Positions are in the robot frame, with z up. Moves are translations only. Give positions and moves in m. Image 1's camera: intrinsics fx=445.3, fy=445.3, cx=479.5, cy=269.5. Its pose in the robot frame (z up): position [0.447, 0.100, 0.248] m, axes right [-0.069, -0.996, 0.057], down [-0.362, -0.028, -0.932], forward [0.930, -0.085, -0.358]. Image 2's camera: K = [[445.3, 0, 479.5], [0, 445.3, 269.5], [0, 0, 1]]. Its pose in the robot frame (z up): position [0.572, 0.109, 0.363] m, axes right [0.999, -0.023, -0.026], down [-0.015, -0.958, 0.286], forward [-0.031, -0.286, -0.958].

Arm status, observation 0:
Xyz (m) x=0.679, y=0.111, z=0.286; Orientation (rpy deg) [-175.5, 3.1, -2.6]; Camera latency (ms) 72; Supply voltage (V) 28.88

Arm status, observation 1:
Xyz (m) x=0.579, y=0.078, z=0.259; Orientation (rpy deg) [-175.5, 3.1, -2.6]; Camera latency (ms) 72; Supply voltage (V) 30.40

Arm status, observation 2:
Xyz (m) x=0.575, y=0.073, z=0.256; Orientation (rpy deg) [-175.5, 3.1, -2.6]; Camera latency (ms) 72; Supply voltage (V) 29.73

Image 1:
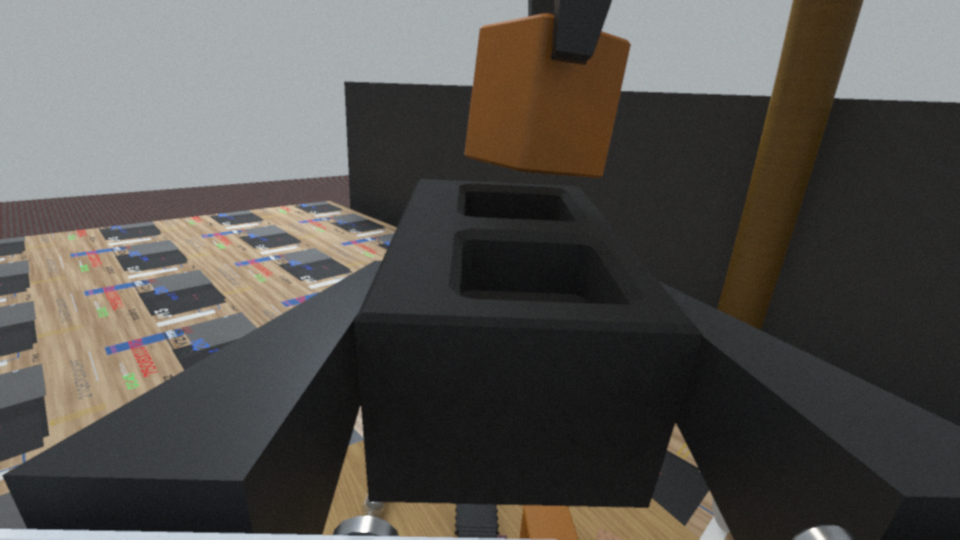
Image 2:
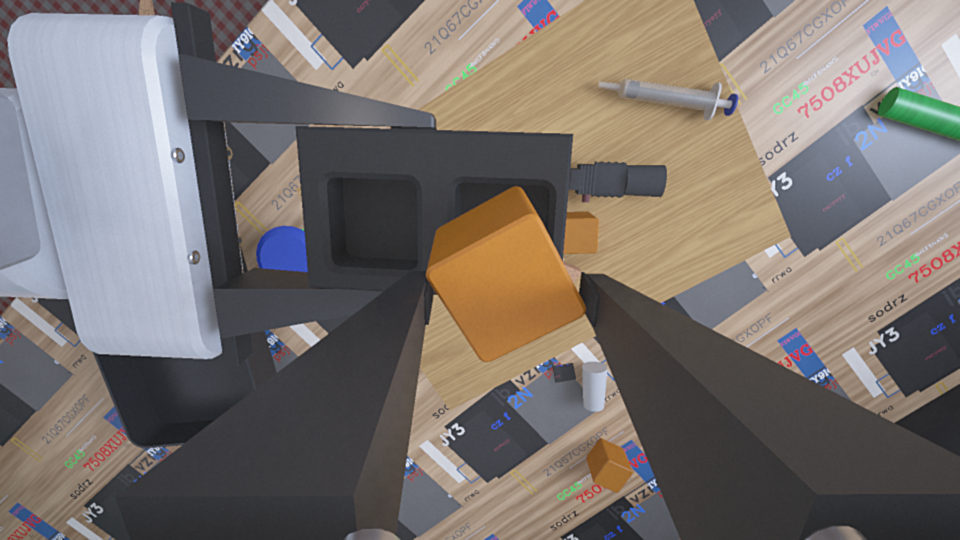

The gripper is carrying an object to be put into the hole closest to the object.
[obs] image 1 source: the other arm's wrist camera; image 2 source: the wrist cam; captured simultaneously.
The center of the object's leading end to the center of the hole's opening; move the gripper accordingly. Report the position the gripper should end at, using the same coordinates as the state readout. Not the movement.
x=0.576, y=0.076, z=0.246
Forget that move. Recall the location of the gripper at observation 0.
x=0.679, y=0.111, z=0.286
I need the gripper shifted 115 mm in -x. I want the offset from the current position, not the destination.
x=-0.115, y=0.000, z=0.000
